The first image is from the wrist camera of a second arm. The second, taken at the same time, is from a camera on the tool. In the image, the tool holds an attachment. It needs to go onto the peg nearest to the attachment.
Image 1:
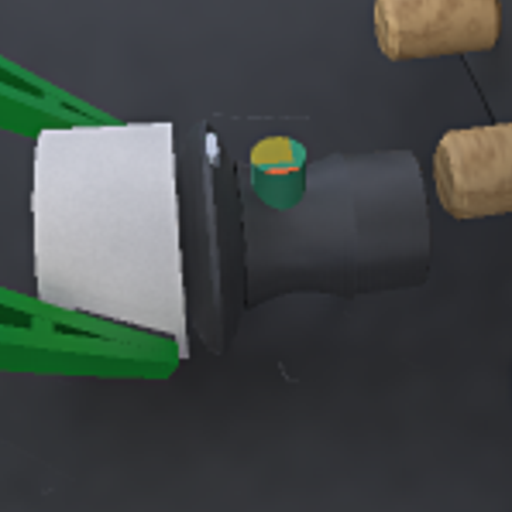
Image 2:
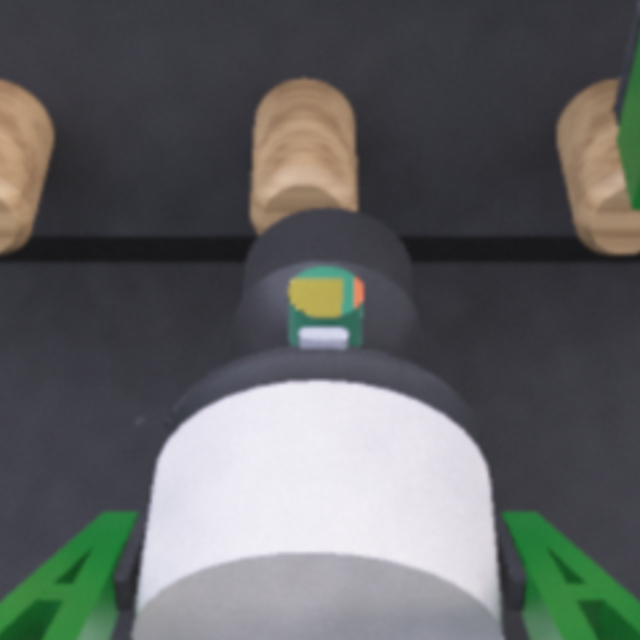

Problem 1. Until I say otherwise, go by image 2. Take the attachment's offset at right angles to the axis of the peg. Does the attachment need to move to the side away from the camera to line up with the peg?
No
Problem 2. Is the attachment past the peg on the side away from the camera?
Yes
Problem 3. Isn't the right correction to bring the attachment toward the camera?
Yes
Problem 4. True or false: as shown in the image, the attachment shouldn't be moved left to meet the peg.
False
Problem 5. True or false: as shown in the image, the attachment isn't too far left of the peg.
True
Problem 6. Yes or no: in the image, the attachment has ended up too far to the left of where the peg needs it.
No
